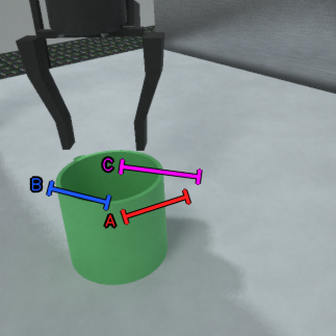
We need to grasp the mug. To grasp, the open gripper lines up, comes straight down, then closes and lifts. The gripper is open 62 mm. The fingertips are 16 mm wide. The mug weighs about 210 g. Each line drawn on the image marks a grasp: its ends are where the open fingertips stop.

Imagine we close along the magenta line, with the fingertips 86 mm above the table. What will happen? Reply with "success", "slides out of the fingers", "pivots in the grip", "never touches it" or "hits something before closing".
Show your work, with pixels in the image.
Open fingertips: (121, 166) and (198, 176)
Way in: clear.
Between the pads: nothing. They close 8 mm short of it.
Answer: never touches it
